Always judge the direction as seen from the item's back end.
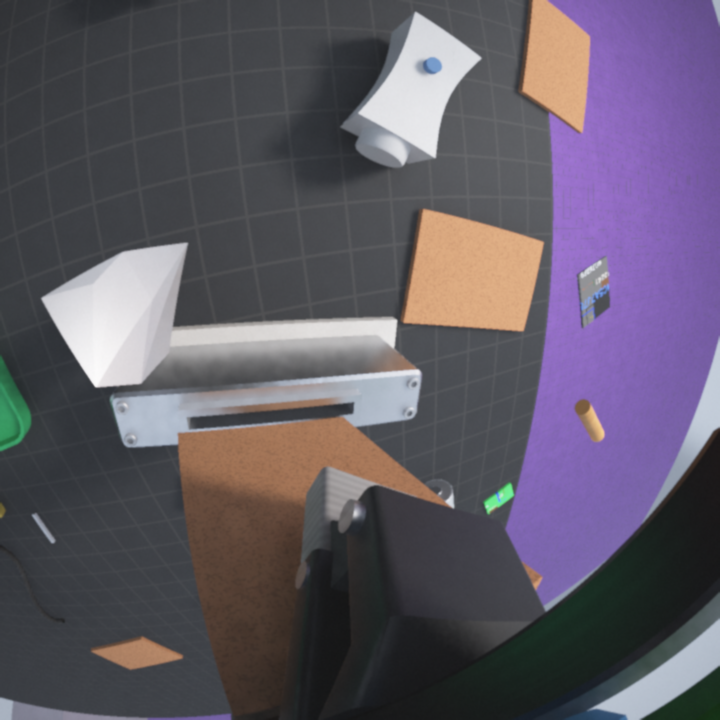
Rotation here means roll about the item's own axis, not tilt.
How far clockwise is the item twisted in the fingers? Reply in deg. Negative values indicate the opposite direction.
-18
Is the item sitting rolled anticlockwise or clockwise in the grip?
Anticlockwise
